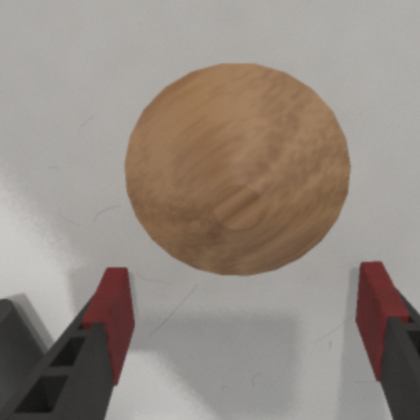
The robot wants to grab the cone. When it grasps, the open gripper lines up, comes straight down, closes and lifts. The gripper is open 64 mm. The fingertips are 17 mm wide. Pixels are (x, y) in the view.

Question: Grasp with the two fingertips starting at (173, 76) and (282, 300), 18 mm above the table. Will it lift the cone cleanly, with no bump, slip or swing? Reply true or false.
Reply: false
